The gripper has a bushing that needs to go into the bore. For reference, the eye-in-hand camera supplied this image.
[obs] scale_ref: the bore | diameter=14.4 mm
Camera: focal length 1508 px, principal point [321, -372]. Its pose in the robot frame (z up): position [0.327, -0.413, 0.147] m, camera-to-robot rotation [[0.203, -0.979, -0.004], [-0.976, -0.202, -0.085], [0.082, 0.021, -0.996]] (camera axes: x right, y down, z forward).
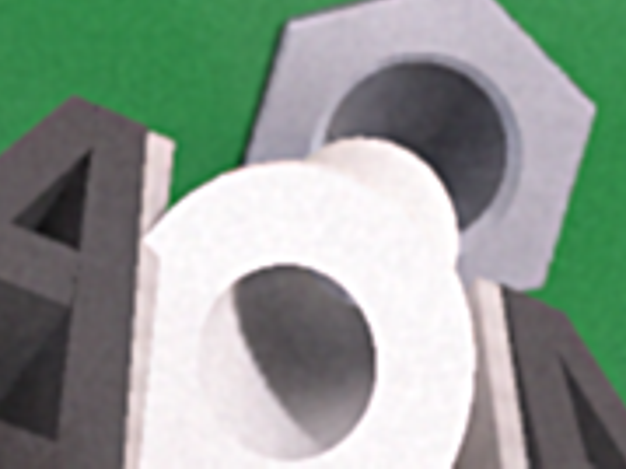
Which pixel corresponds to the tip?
[362, 237]
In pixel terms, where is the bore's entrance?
[417, 158]
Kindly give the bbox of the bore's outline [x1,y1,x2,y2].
[323, 65, 510, 251]
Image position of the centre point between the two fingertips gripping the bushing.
[289, 257]
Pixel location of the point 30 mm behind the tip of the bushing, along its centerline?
[298, 341]
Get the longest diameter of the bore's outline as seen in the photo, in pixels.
190 px
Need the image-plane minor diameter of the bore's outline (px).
183 px
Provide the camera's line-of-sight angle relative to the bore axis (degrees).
22°
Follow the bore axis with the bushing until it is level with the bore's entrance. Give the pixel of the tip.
[347, 179]
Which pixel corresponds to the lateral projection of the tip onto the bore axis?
[439, 213]
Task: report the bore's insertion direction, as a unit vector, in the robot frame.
[0.00, 0.00, -1.00]
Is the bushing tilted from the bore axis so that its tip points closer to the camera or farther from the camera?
Farther
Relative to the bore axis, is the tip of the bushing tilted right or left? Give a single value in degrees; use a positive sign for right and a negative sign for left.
7
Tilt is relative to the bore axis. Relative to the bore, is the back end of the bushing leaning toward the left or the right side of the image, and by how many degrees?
Toward the left side, 7 degrees
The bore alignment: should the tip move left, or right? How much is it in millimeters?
Right, 5.5 mm
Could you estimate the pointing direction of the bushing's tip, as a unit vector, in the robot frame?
[-0.19, -0.25, -0.95]
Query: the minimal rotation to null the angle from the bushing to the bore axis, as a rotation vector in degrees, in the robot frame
[15, -11, 0]
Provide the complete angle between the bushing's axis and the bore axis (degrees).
19°
